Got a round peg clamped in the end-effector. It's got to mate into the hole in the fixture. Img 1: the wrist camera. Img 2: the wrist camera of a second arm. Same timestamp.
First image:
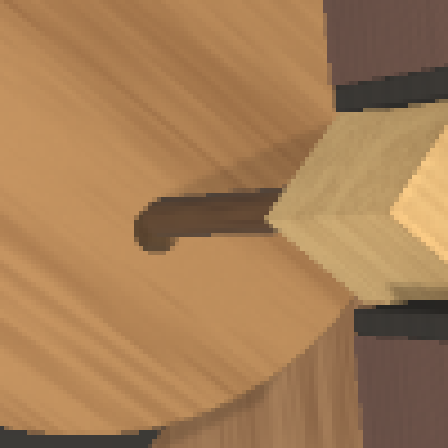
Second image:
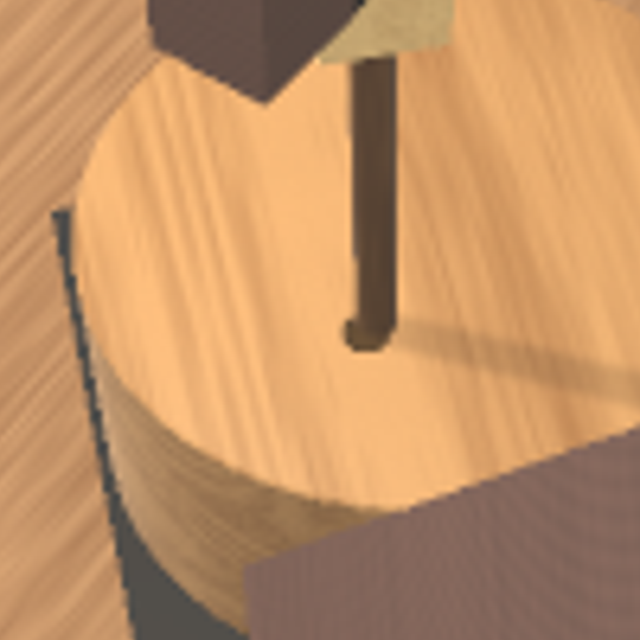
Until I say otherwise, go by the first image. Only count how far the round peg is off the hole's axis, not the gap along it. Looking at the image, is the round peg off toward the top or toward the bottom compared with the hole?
It's off toward the top of the image.
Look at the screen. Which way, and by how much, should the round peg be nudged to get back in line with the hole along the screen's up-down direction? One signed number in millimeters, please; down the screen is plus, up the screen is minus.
+1.2 mm
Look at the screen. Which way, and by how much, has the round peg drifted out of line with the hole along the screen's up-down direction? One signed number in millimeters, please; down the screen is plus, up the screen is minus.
-1.2 mm
